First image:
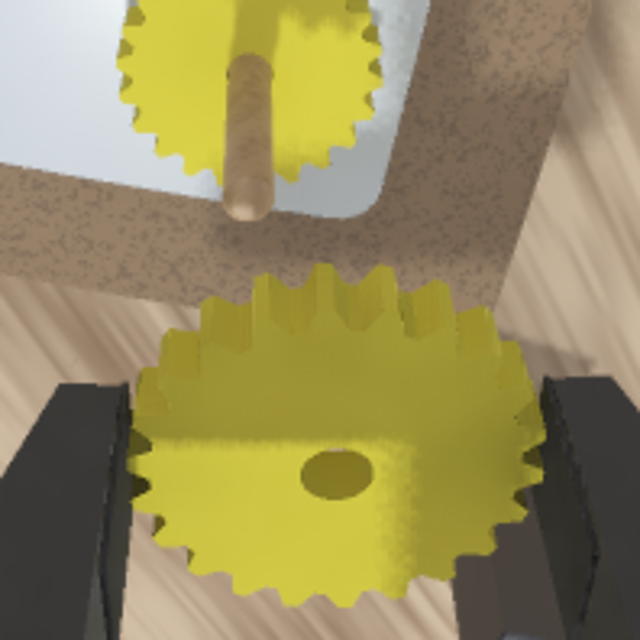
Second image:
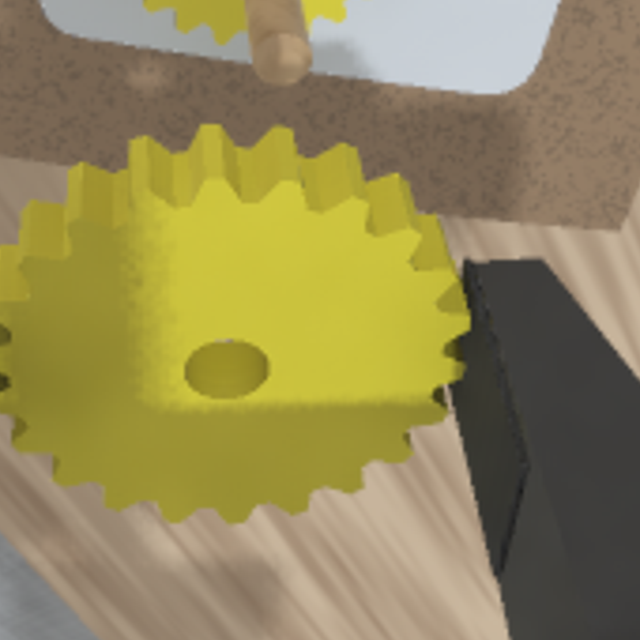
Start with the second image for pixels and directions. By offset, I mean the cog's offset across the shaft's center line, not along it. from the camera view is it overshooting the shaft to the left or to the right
to the left
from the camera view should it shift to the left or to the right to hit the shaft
to the right
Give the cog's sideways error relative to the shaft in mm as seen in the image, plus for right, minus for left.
-9.3 mm
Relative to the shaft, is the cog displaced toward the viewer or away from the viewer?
Toward the viewer
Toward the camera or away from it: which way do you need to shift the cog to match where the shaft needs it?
Away
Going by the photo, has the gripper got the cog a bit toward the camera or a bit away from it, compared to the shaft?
A bit toward the camera, 2.0 mm.
